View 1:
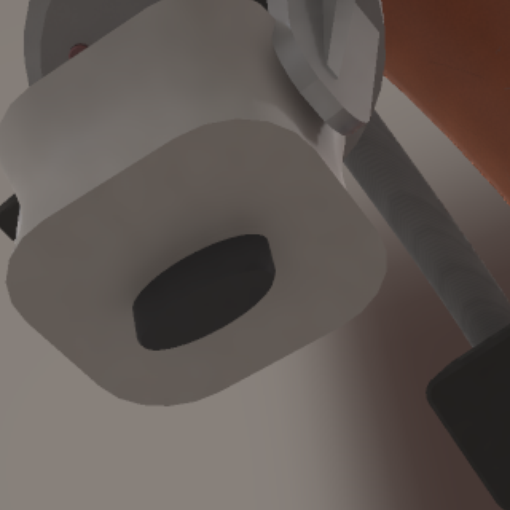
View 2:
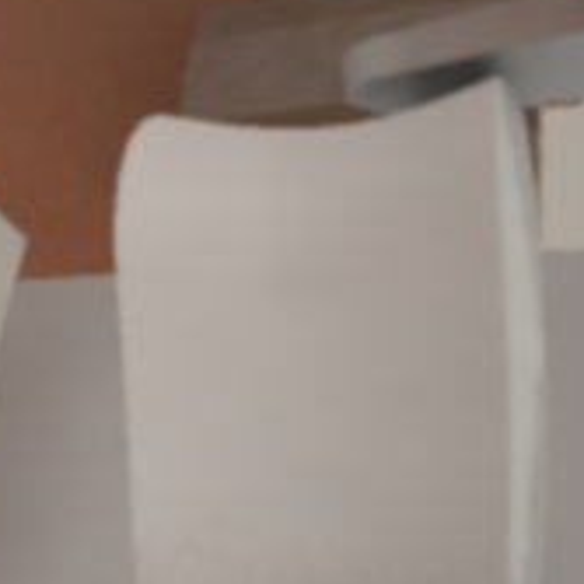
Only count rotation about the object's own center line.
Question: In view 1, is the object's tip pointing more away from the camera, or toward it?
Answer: Toward
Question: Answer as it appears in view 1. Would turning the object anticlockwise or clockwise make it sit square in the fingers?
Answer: Anticlockwise
